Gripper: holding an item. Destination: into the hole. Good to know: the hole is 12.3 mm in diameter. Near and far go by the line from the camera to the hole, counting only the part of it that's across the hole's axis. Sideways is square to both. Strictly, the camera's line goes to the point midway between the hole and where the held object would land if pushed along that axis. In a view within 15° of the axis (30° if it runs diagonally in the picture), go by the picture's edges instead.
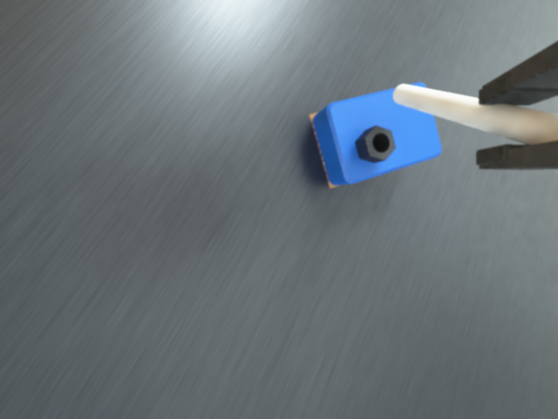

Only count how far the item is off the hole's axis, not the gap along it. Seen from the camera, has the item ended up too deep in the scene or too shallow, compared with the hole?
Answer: Too deep
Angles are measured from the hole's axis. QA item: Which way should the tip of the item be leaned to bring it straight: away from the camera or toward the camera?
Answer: The tip should be leaned 15.9° toward the camera.
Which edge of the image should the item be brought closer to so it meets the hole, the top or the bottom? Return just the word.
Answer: bottom
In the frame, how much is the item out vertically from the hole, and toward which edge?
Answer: 21.7 mm, toward the top edge
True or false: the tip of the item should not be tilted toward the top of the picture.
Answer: True
